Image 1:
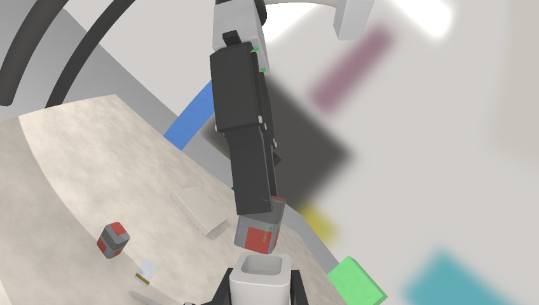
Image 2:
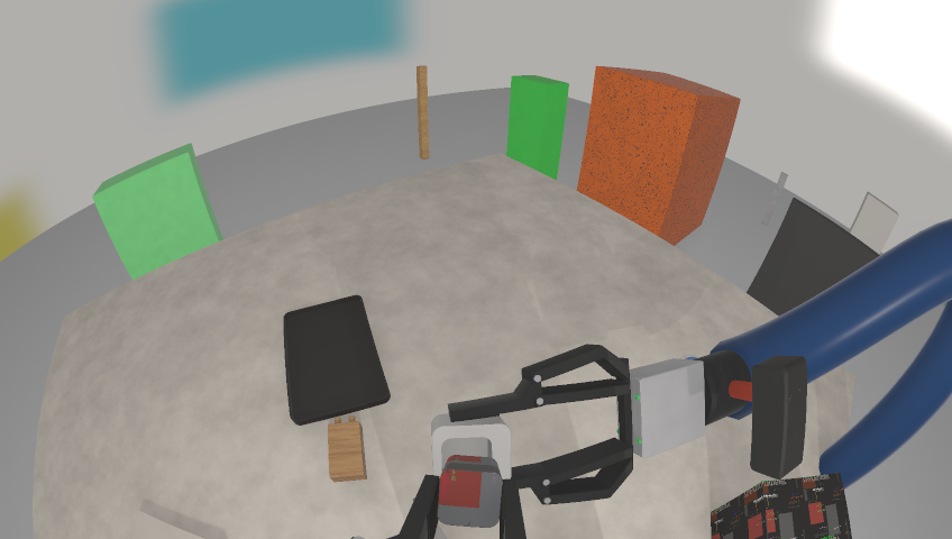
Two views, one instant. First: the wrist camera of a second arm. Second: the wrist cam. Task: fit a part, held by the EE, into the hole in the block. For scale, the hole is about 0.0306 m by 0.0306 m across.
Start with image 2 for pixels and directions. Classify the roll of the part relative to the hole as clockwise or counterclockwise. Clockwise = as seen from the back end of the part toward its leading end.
Clockwise

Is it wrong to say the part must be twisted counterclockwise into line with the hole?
No

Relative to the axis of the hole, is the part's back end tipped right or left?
Left

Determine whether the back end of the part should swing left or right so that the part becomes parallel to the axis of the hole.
Right

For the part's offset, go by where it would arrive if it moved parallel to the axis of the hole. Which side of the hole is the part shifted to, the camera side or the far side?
The far side, 5 mm.

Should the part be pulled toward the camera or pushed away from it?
pulled

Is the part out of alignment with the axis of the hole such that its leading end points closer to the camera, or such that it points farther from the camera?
Farther

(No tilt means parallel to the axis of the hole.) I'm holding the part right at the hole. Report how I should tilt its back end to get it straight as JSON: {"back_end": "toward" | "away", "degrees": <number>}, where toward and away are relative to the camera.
{"back_end": "away", "degrees": 12}

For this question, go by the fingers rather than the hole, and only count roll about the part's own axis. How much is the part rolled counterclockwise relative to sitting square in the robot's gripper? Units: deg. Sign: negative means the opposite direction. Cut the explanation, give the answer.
-2
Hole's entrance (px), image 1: x=262, y=264
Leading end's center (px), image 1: x=255, y=244
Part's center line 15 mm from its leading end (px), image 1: x=259, y=226
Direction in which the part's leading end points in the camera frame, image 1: [-0.20, 0.97, -0.10]
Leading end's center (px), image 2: x=470, y=479
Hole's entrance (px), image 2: x=467, y=460
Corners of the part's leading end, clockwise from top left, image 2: x=447, y=453, x=498, y=457, x=494, y=504, x=443, y=500
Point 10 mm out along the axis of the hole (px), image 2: x=468, y=466
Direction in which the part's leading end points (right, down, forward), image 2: [0.00, 0.33, 0.94]
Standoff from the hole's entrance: 18 mm
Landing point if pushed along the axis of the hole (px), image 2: x=467, y=468
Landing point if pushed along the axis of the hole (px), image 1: x=256, y=263

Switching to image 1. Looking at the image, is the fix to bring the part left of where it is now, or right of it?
The fix is to bring it right.
